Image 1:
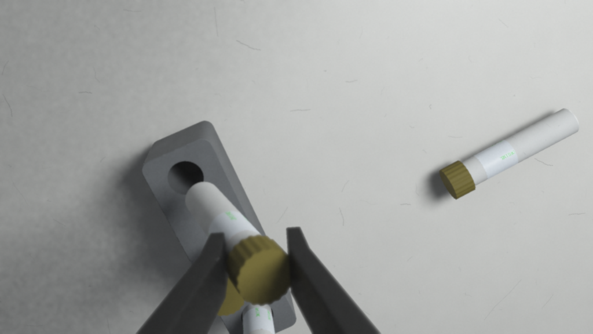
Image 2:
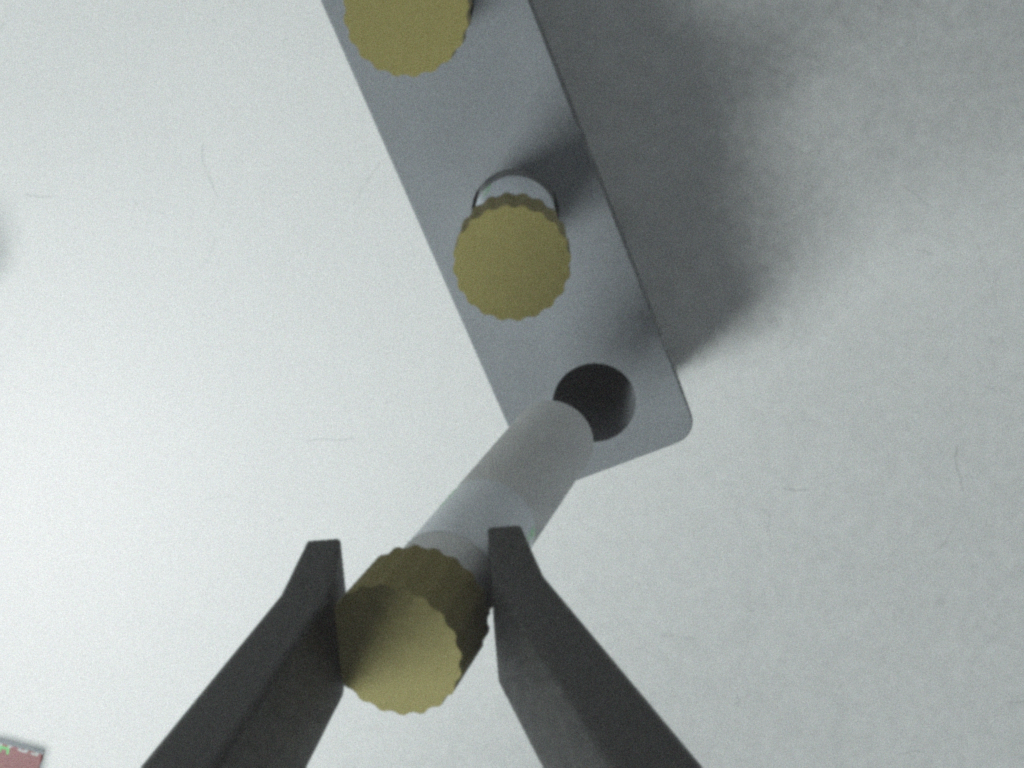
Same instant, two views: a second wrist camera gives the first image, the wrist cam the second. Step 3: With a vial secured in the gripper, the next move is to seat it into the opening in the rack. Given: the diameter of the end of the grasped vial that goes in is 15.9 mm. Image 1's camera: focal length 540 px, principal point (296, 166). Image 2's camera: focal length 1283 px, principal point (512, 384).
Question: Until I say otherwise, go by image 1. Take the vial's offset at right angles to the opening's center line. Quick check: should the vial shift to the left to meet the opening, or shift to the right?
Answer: It should shift to the left.
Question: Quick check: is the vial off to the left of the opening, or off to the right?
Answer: It's off to the right.
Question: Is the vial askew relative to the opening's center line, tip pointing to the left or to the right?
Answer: Left
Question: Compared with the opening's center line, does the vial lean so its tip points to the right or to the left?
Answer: Left
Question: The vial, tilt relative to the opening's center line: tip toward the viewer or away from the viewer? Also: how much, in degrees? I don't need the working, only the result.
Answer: 4° away
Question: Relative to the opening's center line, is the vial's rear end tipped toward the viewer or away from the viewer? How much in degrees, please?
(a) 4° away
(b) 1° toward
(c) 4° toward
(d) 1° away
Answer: c
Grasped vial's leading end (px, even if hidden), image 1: (202, 198)
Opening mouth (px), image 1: (185, 178)
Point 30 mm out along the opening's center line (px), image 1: (181, 199)
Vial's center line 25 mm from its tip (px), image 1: (217, 217)
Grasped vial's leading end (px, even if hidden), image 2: (554, 437)
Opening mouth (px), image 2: (594, 402)
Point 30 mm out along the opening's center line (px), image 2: (601, 455)
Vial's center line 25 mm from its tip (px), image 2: (515, 488)
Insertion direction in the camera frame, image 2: [0.01, -0.32, 0.95]
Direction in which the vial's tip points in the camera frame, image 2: [0.30, -0.31, 0.90]
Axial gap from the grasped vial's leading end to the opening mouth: 24.9 mm
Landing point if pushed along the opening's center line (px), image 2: (552, 395)
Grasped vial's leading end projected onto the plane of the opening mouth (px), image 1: (204, 180)
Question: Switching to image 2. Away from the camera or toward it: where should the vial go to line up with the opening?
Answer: Away from it
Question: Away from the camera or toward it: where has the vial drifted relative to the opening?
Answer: Toward it
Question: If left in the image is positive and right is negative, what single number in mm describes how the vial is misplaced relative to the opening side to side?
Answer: +8.6 mm
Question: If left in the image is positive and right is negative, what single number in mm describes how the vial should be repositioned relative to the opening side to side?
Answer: -8.6 mm
